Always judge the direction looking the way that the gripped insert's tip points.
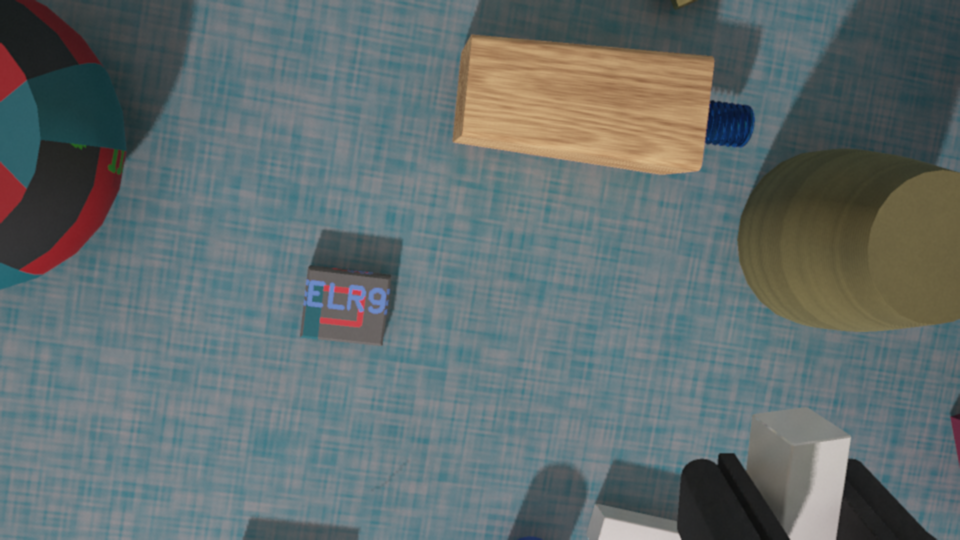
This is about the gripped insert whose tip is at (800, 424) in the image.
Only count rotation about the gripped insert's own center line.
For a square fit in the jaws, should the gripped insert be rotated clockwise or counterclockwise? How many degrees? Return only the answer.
Counterclockwise, 15 degrees
